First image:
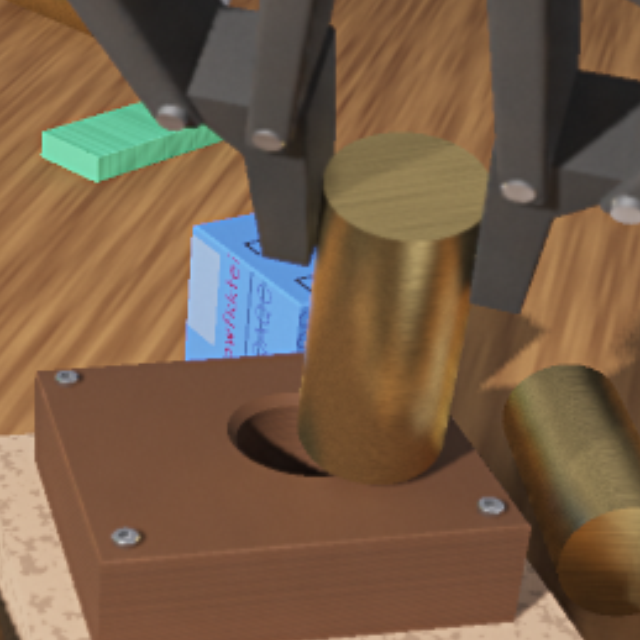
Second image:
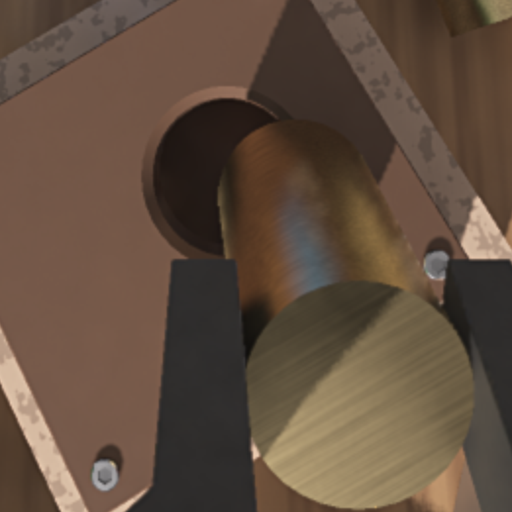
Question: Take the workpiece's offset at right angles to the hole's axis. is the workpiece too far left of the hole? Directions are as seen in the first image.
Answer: no
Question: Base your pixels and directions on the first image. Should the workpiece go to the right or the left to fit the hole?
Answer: It should go to the left.
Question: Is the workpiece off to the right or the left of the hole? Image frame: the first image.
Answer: It's off to the right.
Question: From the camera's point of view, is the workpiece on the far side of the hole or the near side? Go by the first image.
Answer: The near side
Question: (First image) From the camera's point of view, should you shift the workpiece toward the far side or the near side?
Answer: The far side
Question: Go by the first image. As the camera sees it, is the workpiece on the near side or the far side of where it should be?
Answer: the near side
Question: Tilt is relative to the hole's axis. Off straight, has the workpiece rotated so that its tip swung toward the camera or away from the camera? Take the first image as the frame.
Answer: Away from the camera
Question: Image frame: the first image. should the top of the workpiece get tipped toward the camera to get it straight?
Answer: no
